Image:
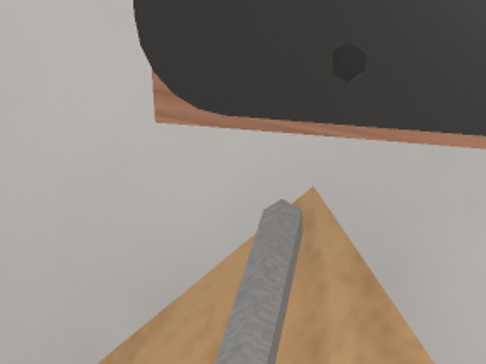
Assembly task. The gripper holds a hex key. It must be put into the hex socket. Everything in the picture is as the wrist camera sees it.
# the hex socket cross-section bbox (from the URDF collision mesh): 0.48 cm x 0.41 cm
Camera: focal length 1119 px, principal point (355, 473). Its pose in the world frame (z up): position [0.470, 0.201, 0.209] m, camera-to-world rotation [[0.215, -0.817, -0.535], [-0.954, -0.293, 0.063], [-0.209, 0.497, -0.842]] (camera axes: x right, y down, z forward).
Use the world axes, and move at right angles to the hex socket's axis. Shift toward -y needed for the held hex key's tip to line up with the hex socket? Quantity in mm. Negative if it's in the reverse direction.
-4.7
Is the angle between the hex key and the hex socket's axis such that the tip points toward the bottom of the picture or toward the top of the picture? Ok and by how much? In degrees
Up, 1°
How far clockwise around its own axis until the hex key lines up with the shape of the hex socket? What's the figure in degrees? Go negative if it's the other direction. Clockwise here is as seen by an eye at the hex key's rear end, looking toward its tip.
3
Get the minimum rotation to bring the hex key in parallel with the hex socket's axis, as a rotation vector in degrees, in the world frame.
[-10, -1, 0]
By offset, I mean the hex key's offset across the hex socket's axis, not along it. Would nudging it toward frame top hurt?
No
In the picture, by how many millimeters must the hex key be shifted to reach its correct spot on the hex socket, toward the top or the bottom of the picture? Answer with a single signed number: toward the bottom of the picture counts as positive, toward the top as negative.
-5.4 mm
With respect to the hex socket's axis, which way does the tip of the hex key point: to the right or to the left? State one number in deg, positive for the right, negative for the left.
-10
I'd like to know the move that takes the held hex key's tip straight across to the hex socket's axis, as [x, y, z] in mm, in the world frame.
[4.5, 4.7, 0.0]
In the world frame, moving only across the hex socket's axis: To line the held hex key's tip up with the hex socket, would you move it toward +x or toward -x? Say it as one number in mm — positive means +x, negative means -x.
4.5
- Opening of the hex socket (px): (348, 62)
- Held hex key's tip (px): (283, 219)
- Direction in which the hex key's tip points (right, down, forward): [0.03, -0.53, 0.85]
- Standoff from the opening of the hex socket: 44.0 mm
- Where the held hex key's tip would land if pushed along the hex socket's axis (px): (377, 110)
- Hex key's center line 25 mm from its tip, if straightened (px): (190, 327)
